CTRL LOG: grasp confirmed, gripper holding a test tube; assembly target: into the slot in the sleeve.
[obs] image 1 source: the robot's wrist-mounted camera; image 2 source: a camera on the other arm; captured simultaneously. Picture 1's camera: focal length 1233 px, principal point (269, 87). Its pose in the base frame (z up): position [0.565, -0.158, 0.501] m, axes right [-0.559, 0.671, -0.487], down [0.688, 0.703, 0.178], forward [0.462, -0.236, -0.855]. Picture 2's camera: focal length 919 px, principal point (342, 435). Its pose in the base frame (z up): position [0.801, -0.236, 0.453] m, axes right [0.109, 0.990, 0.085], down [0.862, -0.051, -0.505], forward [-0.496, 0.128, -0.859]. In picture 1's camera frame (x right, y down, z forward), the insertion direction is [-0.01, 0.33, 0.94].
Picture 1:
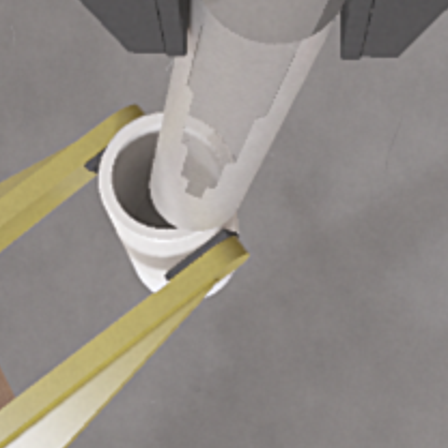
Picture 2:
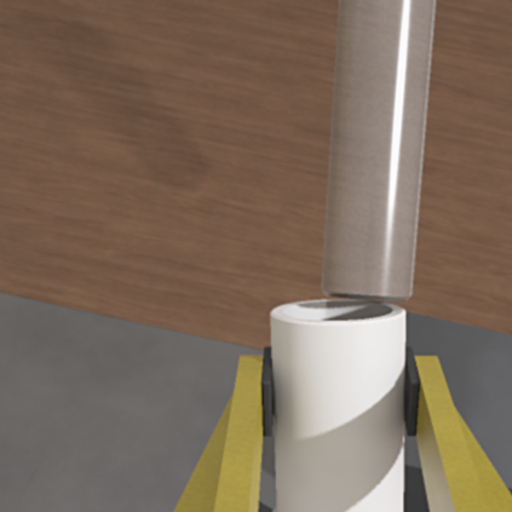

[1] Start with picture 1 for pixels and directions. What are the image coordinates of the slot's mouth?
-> (166, 175)
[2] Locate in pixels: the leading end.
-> (196, 186)
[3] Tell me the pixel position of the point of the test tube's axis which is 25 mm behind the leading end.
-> (209, 150)
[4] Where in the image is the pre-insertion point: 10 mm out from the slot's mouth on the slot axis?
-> (162, 161)
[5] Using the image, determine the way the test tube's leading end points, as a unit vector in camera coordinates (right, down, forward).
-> [-0.14, 0.32, 0.94]
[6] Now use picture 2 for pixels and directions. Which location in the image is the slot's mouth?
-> (337, 310)
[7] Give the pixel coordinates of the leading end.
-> (366, 297)
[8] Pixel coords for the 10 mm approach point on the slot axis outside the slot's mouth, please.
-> (337, 257)
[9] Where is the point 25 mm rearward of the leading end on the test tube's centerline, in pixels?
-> (375, 163)
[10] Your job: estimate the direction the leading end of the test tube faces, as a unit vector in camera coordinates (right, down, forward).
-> [-0.07, 0.98, 0.21]
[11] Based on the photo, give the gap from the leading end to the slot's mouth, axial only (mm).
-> 2
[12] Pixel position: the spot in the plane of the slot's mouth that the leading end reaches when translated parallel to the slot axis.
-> (366, 306)
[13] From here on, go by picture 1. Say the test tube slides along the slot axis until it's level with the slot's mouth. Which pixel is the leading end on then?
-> (197, 189)
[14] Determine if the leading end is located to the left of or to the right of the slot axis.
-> Right
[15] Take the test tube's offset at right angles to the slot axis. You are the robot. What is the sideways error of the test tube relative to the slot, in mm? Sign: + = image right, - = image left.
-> +5 mm
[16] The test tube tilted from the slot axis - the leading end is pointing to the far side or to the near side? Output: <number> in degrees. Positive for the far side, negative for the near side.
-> 2
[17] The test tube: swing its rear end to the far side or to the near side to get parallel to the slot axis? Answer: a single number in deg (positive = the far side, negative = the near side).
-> 2
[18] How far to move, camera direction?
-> 4 mm away from the camera.
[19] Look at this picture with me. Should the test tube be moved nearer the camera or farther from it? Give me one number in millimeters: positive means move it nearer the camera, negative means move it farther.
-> -4 mm
